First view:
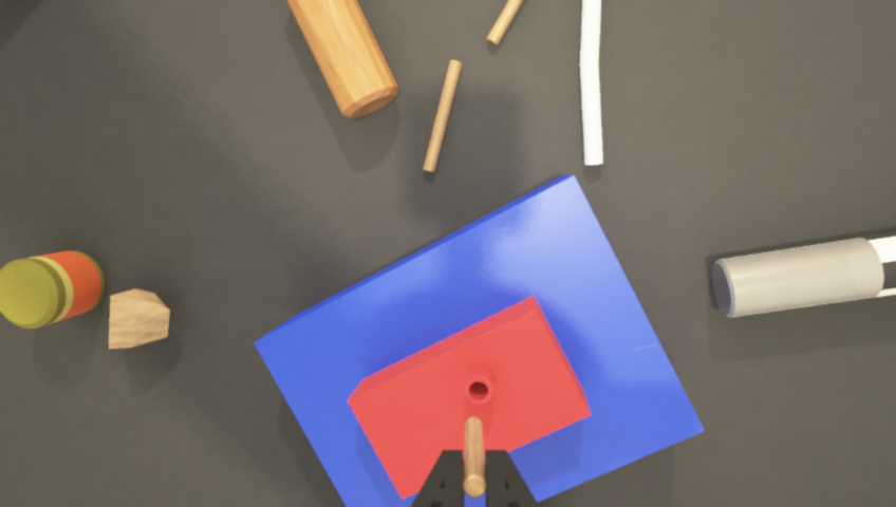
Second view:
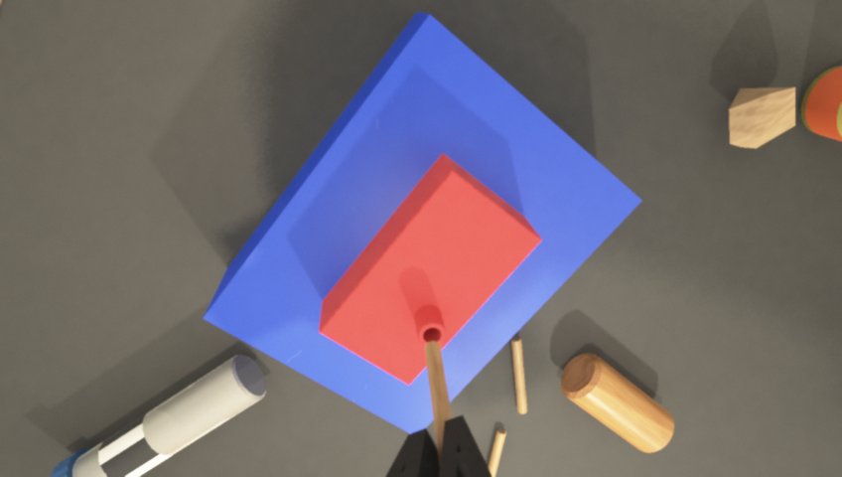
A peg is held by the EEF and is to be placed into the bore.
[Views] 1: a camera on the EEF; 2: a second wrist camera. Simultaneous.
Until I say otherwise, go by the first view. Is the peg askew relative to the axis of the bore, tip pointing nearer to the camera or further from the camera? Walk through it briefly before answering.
If it were straight, the peg would be seen about 24° from end-on
It's seen about 16° from end-on
Its back end leans 24 - 16 = 8° nearer to the camera, so its tip points further from the camera
Final answer: Further
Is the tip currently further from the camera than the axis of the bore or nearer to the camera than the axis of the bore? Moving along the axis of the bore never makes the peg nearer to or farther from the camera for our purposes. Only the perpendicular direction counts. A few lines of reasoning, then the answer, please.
The first view: tip at [473, 424], bore at [478, 390]
The second view: tip at [432, 346], bore at [432, 335]
Let g be the gap along the axis, d the offset away from the first view's camera, and s the offset to the right in the first view
s ≈ 0.3 mm
In the first view it looks 8.7 mm out along the axis: 0.36 g + 0.93 d = 8.7
In the second view it looks 2.7 mm out along the axis: 0.56 g - 0.83 d + 0.04 s = 2.7
Solving: g = 11.9 mm, d = 4.8 mm
Final answer: Further
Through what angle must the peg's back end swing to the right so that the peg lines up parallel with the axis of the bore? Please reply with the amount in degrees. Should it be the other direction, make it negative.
-3
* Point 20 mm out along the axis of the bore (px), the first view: [473, 420]
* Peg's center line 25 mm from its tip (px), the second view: [443, 422]
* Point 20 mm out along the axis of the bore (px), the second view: [441, 378]
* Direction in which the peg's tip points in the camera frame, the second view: [-0.09, -0.53, 0.84]
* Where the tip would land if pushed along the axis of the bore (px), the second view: [427, 322]
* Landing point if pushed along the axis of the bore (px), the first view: [476, 406]
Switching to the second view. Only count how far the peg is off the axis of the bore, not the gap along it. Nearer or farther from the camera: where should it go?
farther
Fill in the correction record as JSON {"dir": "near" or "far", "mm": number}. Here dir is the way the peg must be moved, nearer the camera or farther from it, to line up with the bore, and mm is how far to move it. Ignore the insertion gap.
{"dir": "far", "mm": 4.7}
